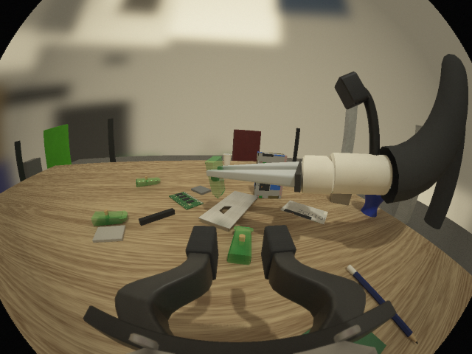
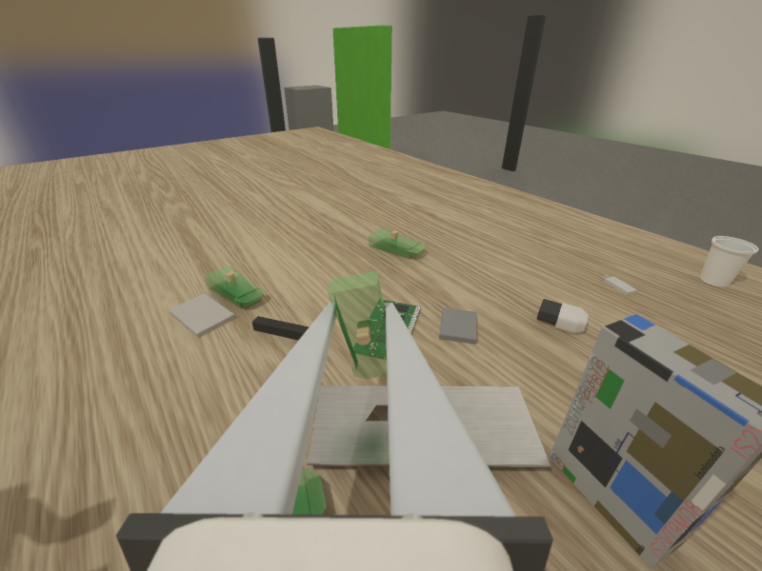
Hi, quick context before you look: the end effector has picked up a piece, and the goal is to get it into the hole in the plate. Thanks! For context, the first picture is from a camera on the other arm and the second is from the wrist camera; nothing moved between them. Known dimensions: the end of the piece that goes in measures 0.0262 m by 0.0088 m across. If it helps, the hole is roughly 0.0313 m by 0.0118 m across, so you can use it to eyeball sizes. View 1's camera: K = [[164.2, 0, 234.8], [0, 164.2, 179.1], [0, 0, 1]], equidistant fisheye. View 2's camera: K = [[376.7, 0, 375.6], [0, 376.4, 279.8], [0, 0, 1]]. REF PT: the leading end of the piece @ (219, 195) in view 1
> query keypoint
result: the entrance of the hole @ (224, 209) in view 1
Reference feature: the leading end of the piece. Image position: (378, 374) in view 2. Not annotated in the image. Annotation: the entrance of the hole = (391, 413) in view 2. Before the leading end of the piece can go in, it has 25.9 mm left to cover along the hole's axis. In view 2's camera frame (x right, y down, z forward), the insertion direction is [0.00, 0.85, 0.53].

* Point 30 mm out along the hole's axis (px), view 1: (225, 192)
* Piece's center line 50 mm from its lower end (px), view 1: (214, 166)
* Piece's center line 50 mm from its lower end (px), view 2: (358, 301)
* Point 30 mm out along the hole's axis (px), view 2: (392, 377)
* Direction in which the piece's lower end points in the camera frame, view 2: [0.21, 0.86, 0.46]
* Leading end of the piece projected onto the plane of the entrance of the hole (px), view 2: (378, 404)
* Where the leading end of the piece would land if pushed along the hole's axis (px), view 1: (219, 210)
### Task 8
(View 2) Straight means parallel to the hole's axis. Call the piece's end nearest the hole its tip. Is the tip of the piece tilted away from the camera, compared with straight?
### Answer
No
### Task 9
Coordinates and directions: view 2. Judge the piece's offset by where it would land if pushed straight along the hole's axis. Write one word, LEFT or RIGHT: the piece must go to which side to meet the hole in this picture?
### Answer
RIGHT
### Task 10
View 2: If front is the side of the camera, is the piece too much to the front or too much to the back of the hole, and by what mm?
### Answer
Too much to the back, 6.3 mm.
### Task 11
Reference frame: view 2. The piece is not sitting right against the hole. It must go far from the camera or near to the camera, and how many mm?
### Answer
Near to the camera, by 6.3 mm.
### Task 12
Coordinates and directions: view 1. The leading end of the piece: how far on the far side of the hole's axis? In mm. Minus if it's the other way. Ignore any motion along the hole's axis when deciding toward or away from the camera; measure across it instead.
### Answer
-3.8
